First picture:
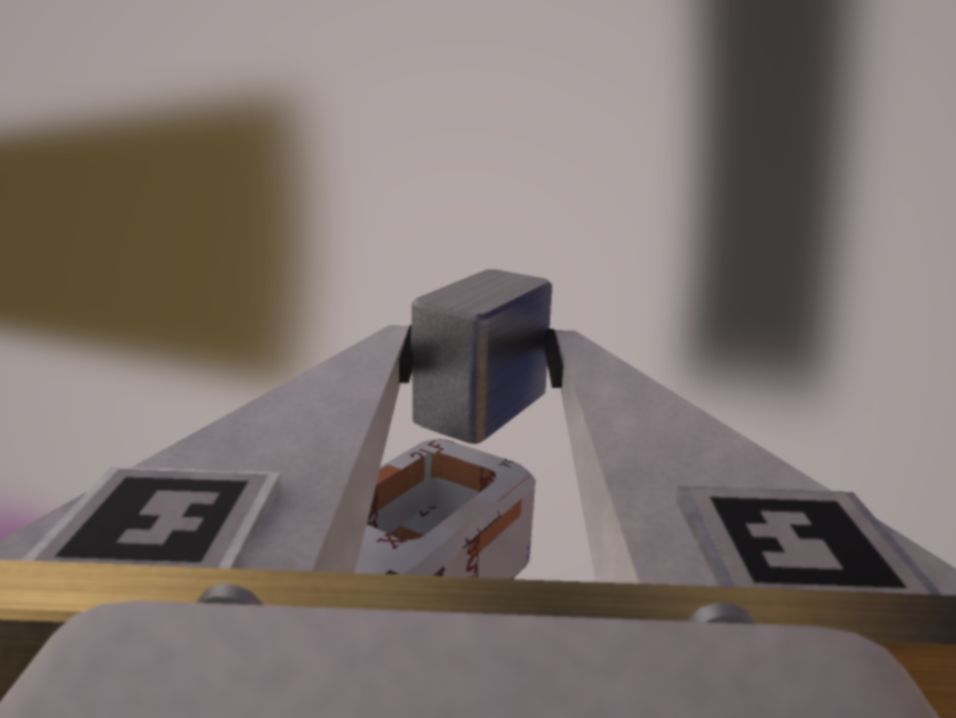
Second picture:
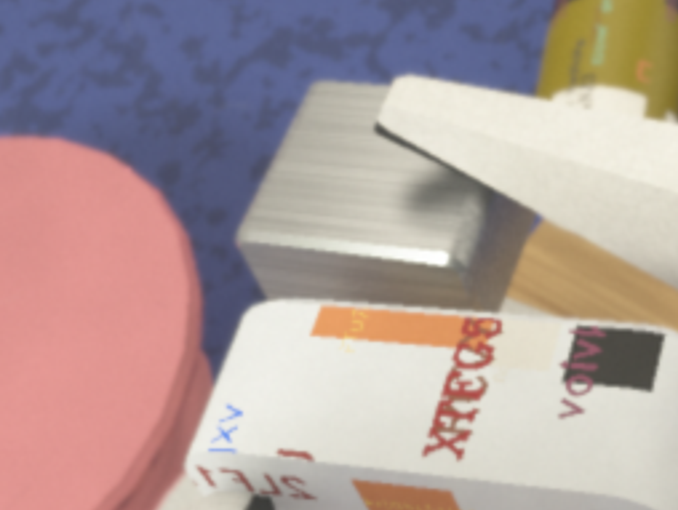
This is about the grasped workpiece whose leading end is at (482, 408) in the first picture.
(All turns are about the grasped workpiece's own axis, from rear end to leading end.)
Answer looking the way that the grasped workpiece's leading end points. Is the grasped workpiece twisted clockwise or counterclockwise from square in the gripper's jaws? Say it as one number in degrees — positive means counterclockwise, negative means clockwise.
-31
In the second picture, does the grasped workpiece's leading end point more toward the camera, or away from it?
toward
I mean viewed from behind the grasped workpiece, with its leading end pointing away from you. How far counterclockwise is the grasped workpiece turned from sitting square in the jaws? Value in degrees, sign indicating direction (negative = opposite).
-31
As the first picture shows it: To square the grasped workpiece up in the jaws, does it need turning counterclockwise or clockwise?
counterclockwise
